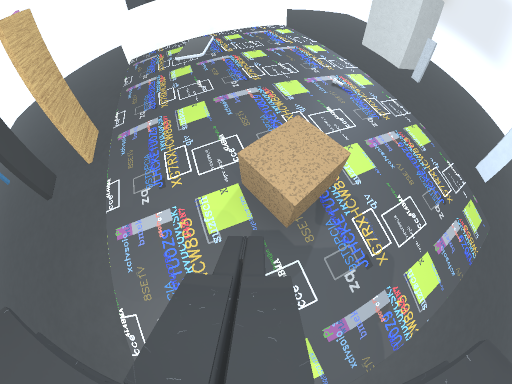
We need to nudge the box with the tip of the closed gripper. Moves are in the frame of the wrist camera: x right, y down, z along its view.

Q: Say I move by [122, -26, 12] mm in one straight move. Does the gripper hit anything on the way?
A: No
